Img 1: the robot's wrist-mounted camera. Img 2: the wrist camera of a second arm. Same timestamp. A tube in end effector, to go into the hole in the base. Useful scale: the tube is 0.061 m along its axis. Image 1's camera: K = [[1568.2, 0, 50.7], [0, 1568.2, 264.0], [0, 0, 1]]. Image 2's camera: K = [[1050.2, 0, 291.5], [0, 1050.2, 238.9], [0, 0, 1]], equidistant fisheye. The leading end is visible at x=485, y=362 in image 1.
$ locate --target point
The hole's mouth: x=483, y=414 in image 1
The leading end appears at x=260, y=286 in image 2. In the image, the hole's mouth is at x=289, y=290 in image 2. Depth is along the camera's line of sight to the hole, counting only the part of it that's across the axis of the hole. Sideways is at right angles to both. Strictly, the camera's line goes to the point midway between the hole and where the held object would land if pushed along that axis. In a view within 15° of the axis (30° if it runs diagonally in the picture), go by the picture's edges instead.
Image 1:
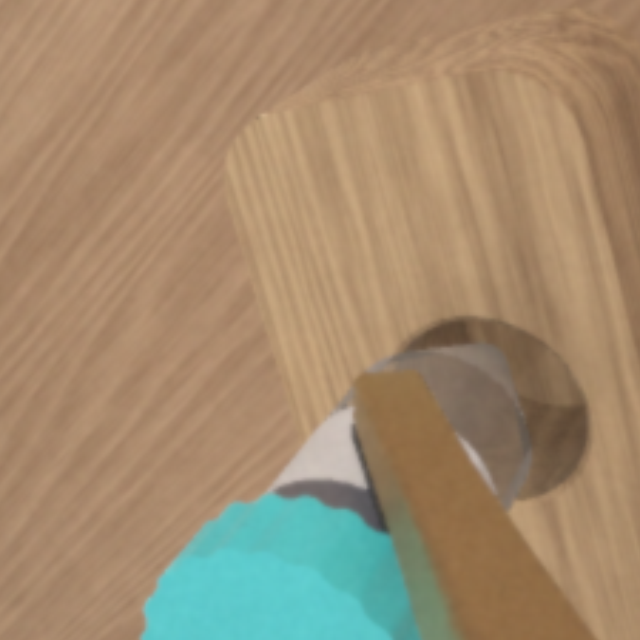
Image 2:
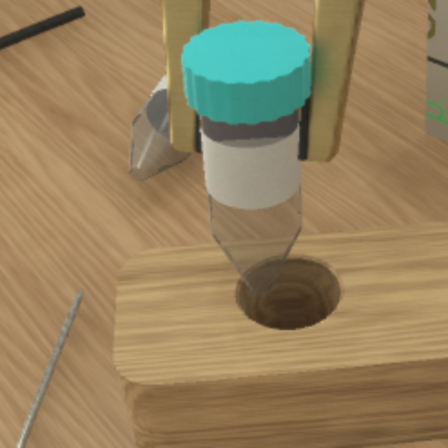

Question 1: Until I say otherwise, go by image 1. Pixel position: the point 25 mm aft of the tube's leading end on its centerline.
x=414, y=468
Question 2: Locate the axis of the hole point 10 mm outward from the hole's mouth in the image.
x=454, y=453
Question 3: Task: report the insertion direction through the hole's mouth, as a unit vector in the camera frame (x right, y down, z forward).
[0.54, -0.36, 0.76]
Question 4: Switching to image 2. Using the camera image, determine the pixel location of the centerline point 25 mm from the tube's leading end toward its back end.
x=254, y=199
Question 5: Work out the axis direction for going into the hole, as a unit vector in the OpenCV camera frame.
[0.05, 0.75, 0.66]
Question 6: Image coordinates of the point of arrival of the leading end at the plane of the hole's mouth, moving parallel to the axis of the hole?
x=260, y=286
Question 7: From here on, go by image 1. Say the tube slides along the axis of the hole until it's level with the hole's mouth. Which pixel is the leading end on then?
x=486, y=362
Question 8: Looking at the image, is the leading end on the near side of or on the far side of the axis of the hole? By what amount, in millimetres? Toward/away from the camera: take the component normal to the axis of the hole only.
6.0 mm to the near side
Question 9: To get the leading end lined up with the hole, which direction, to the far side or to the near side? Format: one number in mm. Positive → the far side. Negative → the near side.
6.0
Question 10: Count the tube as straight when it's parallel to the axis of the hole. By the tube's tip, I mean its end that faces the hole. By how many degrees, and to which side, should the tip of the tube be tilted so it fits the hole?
2.5° to the right
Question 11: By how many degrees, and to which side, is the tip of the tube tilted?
2.5° to the left
